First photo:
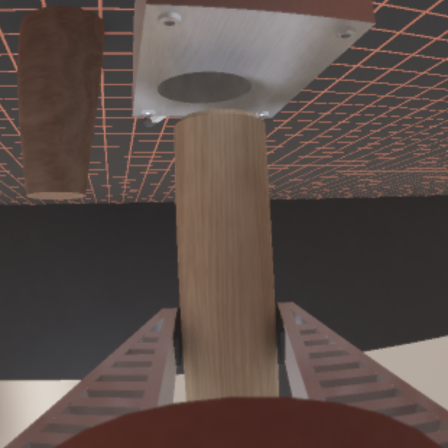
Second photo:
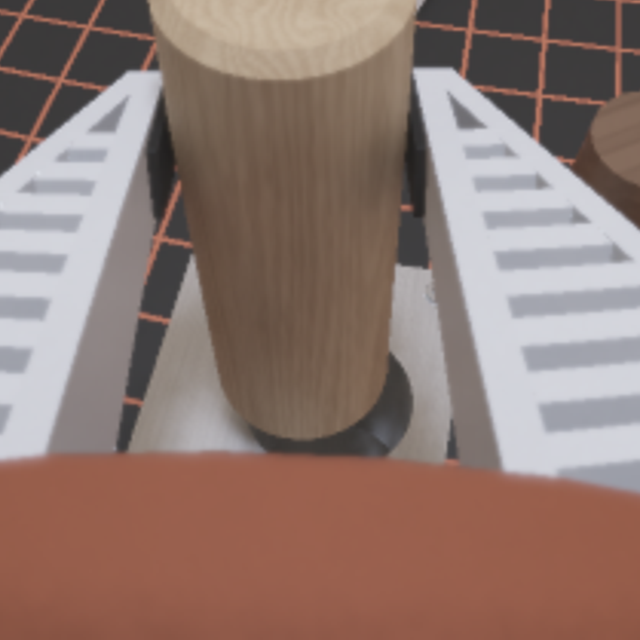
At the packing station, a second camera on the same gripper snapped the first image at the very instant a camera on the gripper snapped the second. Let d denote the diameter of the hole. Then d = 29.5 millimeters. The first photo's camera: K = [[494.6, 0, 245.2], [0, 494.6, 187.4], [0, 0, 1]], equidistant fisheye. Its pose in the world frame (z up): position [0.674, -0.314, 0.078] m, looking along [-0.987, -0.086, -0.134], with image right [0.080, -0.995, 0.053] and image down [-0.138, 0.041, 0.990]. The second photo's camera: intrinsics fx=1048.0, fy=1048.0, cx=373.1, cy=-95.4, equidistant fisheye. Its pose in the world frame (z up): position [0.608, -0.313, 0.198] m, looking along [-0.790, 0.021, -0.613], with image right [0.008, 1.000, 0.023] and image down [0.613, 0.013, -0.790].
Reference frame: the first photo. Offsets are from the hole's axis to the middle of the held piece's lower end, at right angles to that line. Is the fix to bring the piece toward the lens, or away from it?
Toward the lens, 1.2 mm.
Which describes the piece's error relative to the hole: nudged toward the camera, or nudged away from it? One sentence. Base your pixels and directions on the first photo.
It's nudged away from the camera.
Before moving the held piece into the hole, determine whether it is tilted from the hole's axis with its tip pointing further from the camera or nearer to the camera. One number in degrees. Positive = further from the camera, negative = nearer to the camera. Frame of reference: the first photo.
0
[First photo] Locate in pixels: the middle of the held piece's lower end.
[219, 120]
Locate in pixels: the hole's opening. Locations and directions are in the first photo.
[204, 88]
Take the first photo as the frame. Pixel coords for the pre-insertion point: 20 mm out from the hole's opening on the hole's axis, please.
[206, 151]
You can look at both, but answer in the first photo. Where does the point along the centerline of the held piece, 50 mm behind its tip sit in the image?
[226, 284]
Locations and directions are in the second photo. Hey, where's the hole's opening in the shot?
[328, 399]
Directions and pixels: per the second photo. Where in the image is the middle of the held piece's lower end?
[302, 368]
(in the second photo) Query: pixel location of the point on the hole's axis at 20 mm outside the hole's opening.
[327, 347]
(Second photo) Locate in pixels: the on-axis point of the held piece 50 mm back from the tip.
[292, 198]
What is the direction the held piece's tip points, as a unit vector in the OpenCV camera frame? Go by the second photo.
[-0.03, 0.79, 0.62]
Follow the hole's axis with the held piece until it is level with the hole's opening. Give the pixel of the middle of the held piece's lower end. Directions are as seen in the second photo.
[304, 393]
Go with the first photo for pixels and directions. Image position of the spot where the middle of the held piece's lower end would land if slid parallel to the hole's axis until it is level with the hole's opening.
[218, 89]
